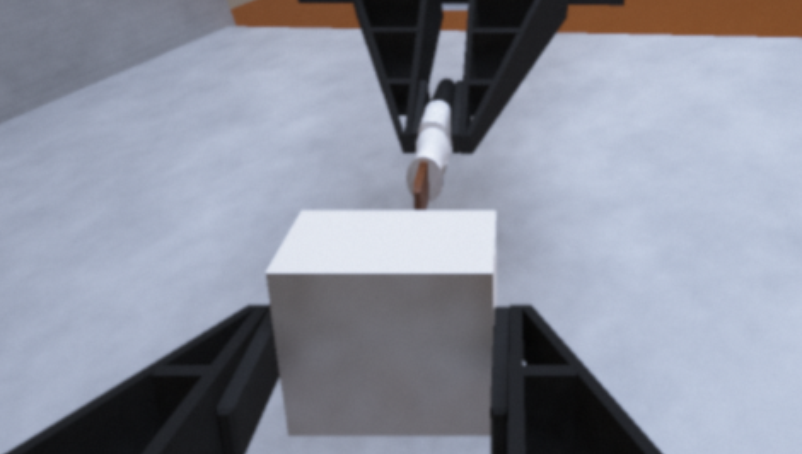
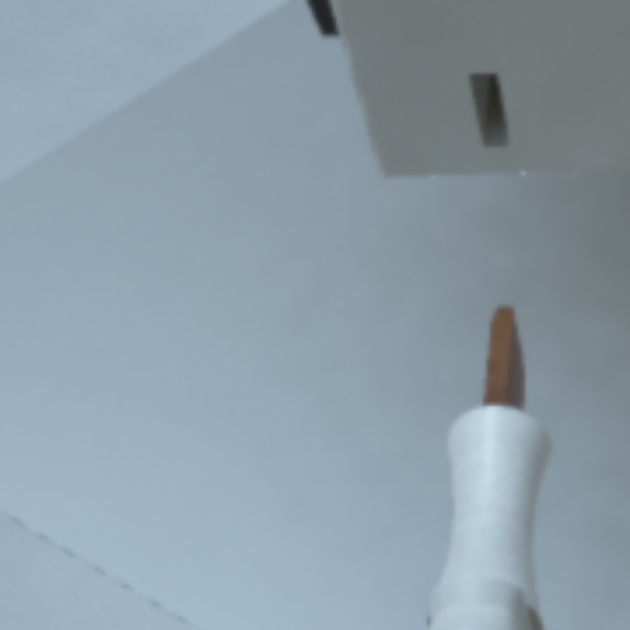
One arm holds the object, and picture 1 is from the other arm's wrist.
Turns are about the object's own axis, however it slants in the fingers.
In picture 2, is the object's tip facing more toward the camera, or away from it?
away
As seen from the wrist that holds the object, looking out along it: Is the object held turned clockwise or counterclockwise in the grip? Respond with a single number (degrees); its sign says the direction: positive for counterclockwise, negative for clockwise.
0
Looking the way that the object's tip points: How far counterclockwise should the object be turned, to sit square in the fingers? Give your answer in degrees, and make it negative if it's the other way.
0
